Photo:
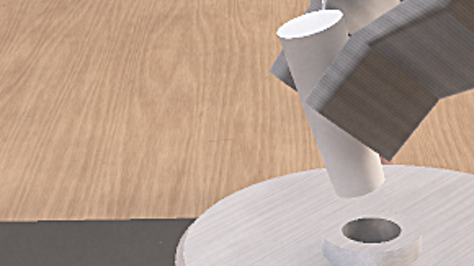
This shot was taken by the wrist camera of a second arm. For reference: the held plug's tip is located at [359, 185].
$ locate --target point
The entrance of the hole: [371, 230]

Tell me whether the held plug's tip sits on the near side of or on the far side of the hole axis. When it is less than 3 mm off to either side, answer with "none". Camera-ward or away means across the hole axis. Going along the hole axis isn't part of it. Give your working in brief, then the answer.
Bottom at [359, 185], hole at [371, 230]
Gap along the axis ≈ 11.2 mm
Pushed straight in, it lands at [359, 230]
Its miss has a component of 0.3 px to the near side
Scale that way ≈ 1.88 px/mm
Offset = 0.3 / 1.88 = 0.2 mm
So: none
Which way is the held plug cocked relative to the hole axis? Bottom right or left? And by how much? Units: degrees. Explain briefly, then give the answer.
Bottom at [359, 185]
30 mm back along its center line: [321, 60]
If it were straight, that would be at [360, 53]
The difference has a component of 38.9 px left
At about 4.73 px/mm, that's 38.9 / 4.73 = 8.2 mm
Its top leans asin(8.2 / 30) = 16° that way, so its bottom points right
So: 16° right
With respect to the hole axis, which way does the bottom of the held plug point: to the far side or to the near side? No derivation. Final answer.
far side
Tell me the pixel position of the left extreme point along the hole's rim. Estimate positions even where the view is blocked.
[341, 230]
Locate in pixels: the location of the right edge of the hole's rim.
[401, 230]
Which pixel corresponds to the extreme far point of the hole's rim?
[371, 217]
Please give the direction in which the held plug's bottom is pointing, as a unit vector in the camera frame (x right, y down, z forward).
[0.26, 0.79, 0.55]
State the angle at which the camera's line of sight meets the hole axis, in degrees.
65
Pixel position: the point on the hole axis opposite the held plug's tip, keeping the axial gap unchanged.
[371, 184]
